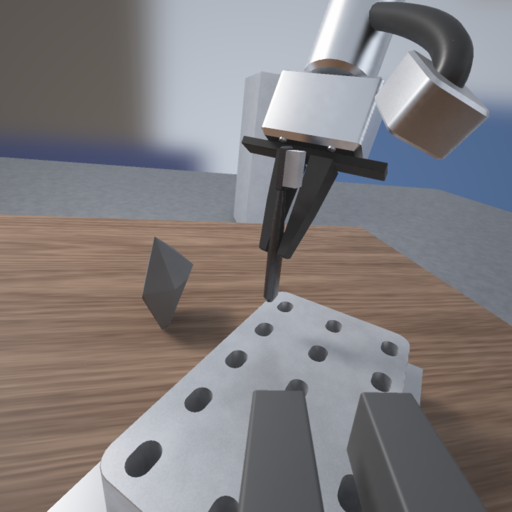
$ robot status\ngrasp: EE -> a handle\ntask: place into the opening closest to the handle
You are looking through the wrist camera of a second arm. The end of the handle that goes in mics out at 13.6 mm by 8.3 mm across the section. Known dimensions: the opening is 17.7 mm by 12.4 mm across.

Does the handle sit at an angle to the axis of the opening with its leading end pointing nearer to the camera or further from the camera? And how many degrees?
Nearer, 1 degree

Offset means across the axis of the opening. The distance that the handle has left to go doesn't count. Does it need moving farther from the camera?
No.

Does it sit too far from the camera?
Yes.

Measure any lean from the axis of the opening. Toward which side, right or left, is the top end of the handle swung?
left

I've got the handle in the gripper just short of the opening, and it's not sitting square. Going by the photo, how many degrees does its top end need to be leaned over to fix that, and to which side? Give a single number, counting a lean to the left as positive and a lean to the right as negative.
-2°

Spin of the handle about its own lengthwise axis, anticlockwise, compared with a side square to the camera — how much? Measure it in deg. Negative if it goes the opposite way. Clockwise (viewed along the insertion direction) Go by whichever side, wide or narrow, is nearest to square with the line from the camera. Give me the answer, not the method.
-25
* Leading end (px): (270,299)
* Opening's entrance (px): (264,329)
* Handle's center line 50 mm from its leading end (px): (277,235)
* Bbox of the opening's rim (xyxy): [254, 322, 273, 336]
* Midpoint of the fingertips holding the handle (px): (274,254)
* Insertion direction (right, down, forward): [-0.11, 0.90, 0.41]
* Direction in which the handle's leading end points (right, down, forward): [-0.07, 0.91, 0.40]
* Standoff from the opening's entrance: 25.8 mm
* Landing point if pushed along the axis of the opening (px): (265,327)
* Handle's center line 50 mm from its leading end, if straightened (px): (280,236)
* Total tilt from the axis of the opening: 3 degrees
